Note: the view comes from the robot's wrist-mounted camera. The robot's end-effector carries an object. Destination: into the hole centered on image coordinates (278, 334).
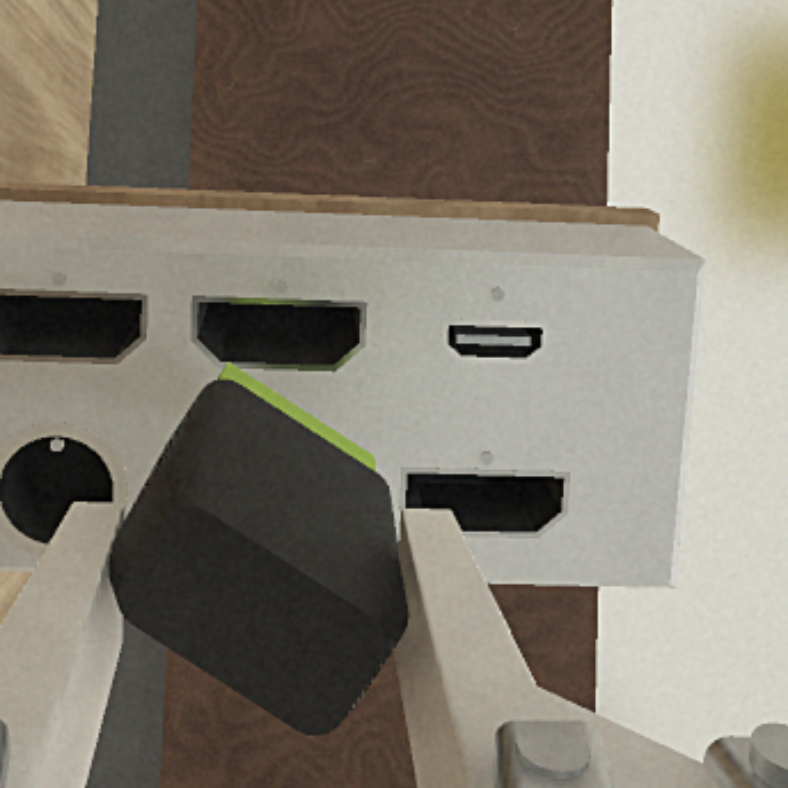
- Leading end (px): [284, 434]
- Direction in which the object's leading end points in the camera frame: [0.00, -0.02, 1.00]
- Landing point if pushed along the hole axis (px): [286, 393]

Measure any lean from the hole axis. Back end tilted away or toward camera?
toward

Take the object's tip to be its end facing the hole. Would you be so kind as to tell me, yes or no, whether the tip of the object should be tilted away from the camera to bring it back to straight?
No

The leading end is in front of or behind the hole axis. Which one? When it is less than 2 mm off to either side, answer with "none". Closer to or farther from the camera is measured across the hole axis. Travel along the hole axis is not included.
Behind

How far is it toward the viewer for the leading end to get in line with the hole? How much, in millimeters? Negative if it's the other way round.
+9.1

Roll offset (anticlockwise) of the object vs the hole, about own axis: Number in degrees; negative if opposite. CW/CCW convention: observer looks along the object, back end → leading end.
-30

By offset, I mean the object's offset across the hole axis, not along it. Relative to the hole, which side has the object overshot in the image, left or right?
Right

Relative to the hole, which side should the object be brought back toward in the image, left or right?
Left

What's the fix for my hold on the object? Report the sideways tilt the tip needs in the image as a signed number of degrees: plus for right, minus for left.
-2°

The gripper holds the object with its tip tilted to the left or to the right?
The tip is tilted to the right.
